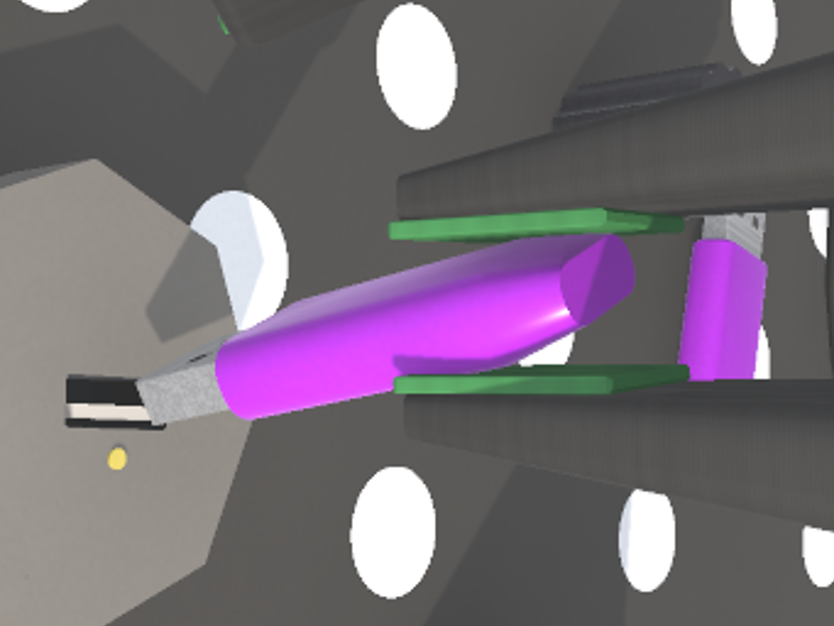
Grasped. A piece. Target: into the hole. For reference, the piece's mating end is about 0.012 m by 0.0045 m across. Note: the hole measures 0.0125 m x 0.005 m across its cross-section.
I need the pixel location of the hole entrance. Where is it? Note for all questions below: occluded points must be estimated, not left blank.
x=117, y=402

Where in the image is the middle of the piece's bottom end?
x=184, y=380

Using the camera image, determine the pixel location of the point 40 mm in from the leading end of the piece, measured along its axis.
x=535, y=294

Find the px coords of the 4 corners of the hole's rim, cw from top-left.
x=66, y=373, x=168, y=379, x=166, y=430, x=64, y=427

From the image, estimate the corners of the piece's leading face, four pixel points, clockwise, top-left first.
x=133, y=382, x=216, y=336, x=233, y=379, x=151, y=427

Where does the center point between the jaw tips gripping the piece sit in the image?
x=442, y=306

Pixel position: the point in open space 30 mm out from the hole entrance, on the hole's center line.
x=354, y=407

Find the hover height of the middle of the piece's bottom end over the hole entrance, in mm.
5.3 mm

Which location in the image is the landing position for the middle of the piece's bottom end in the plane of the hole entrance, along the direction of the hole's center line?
x=148, y=380

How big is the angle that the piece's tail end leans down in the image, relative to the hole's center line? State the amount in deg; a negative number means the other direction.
-9

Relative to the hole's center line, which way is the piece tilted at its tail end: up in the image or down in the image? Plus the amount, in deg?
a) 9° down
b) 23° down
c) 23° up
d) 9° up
d

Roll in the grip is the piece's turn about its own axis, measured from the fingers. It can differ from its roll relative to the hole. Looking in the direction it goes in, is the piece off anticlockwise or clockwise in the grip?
anticlockwise

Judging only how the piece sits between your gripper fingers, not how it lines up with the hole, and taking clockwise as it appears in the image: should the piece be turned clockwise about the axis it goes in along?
Yes

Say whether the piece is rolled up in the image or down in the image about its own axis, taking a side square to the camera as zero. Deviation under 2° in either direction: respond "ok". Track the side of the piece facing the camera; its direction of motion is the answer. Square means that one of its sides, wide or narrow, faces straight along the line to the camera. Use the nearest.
Down

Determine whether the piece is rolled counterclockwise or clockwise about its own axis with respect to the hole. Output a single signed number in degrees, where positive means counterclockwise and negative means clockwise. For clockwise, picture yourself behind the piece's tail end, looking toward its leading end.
25

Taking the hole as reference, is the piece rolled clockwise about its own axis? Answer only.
No

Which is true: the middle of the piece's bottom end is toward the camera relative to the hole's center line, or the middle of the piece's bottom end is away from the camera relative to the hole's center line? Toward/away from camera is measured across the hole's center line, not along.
Away

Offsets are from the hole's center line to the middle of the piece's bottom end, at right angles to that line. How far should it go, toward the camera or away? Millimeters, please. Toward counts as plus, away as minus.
+3.8 mm

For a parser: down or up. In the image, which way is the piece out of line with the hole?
up
